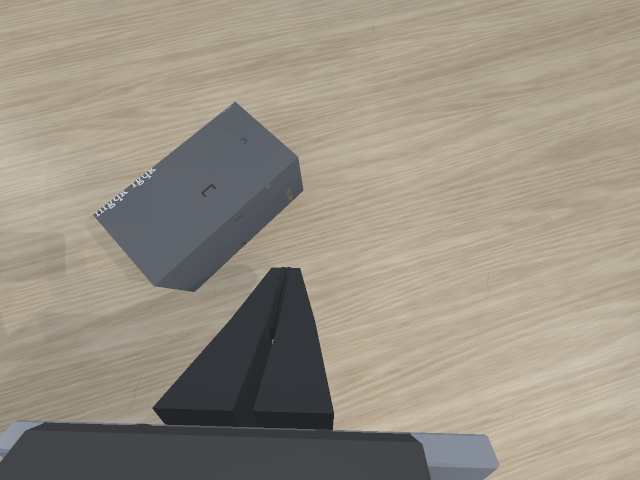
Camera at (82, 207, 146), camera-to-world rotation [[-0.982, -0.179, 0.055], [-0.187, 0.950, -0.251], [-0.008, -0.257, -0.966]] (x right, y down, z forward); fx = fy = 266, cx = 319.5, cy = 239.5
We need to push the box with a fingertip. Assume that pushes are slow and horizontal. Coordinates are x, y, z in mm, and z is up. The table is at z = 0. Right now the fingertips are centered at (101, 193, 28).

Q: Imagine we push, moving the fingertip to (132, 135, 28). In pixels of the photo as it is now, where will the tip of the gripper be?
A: (251, 147)

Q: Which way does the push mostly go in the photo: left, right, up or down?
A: up

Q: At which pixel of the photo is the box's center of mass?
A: (214, 200)

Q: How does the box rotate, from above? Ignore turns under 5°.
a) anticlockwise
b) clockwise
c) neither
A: a

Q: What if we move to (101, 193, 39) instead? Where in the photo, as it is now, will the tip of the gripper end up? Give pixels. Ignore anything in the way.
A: (282, 268)

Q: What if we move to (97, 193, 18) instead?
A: (297, 276)

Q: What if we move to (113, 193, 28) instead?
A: (261, 267)

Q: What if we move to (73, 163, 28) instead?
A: (358, 220)

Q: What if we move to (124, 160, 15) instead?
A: (261, 205)

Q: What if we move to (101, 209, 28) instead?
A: (278, 307)

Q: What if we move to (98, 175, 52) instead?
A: (296, 216)
